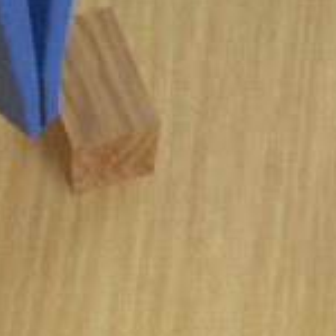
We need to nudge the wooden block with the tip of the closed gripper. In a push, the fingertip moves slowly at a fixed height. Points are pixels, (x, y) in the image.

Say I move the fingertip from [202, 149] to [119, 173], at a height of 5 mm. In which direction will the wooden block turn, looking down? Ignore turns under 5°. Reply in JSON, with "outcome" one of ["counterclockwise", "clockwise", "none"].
{"outcome": "clockwise"}
